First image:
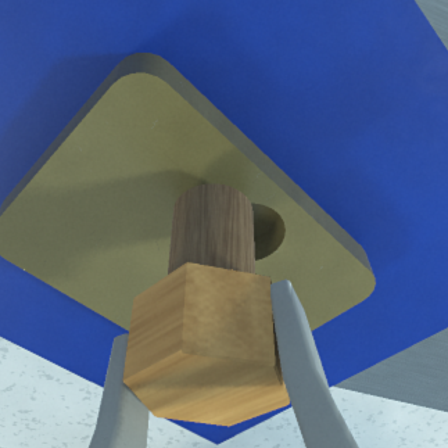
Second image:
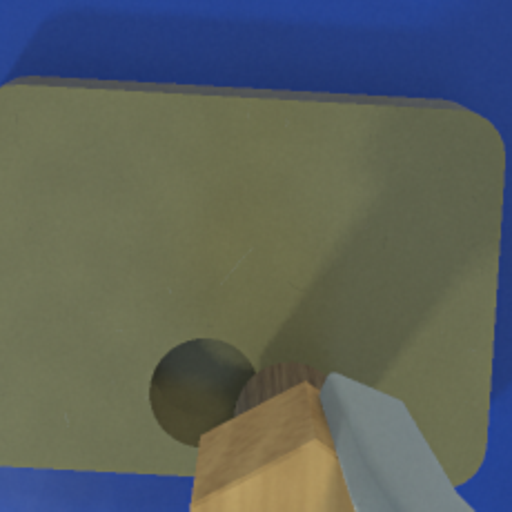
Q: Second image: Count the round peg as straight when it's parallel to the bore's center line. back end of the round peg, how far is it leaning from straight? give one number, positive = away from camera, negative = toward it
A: -9°
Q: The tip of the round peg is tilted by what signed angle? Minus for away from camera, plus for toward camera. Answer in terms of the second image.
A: -9°
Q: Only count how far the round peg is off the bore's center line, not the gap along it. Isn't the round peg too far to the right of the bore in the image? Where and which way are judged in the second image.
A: Yes
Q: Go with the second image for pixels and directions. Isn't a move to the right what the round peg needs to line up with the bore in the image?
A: No
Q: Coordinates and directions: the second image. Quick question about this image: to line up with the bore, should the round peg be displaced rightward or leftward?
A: It should be displaced leftward.
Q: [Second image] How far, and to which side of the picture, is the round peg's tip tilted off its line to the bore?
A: 3° to the right
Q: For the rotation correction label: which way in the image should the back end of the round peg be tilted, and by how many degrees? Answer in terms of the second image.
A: Right, 3°
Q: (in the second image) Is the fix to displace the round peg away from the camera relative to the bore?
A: No
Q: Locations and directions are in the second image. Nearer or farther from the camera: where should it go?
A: nearer
